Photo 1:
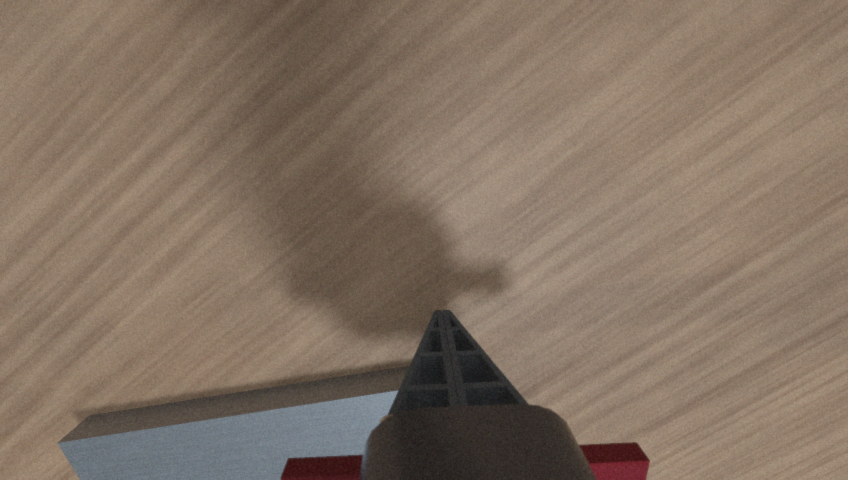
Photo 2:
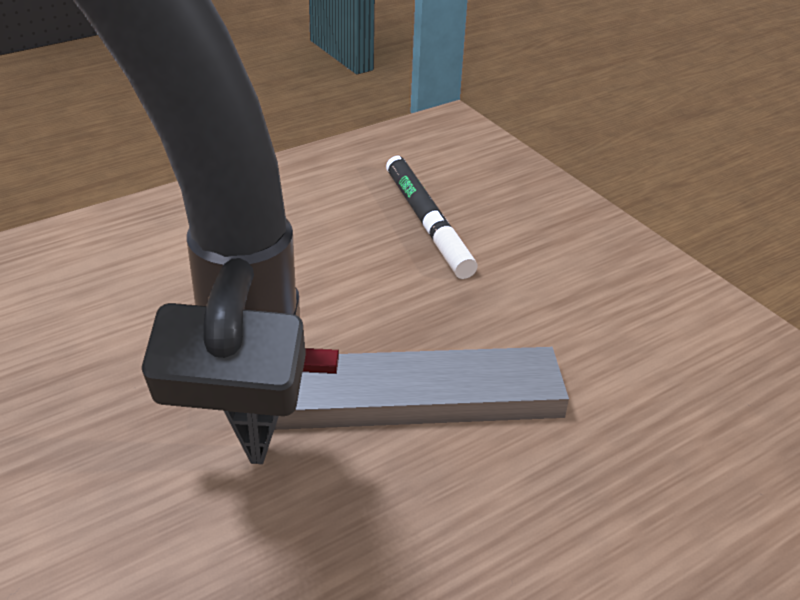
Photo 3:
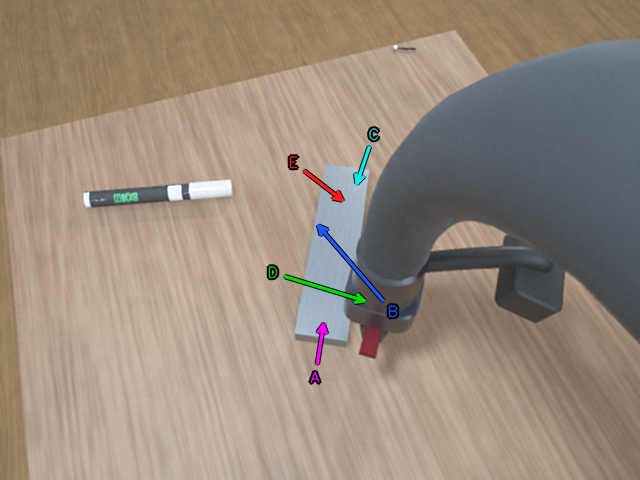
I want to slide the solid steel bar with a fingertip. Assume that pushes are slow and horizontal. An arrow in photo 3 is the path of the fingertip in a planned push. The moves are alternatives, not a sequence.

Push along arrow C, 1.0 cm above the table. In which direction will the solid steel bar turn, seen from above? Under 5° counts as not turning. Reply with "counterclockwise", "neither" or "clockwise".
neither

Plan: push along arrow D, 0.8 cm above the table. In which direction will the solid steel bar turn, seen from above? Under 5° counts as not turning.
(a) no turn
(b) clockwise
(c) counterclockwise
c
